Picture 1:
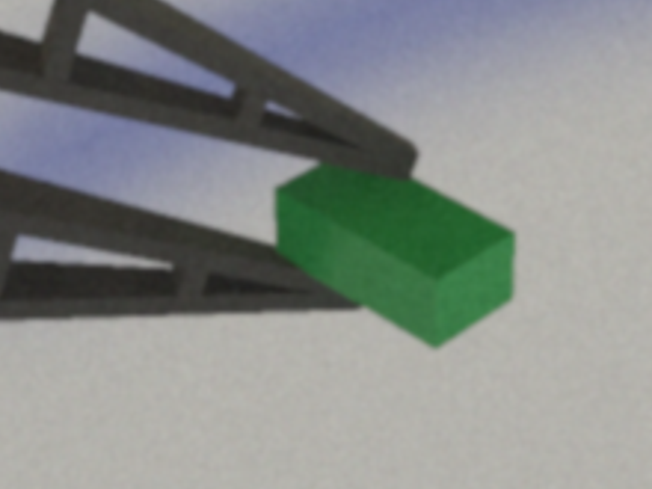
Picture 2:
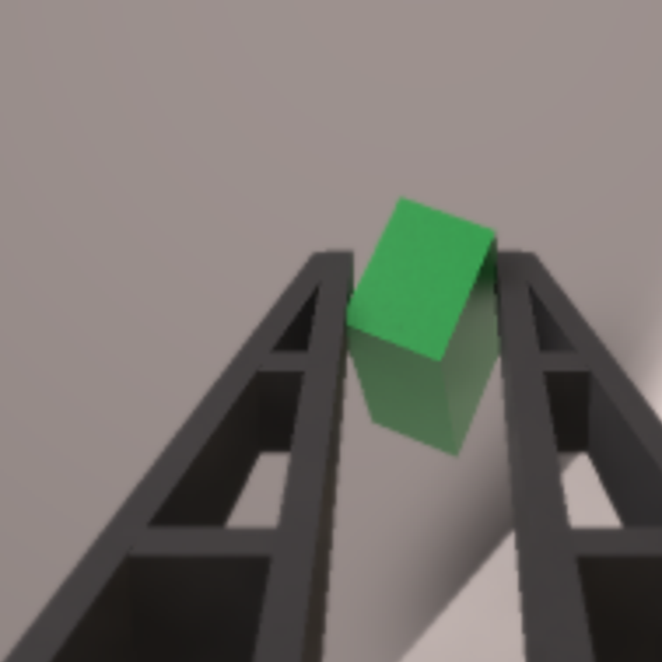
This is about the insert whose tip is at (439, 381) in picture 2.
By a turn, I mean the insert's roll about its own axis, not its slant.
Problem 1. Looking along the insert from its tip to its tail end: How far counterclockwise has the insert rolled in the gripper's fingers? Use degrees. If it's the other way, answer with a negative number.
23
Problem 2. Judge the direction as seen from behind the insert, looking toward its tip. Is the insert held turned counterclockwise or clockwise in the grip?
Clockwise
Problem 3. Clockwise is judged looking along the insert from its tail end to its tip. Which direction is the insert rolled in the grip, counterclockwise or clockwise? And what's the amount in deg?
23° clockwise
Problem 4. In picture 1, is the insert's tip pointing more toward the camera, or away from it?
Toward
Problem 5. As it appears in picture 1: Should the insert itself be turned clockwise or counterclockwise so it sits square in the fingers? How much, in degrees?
23° clockwise
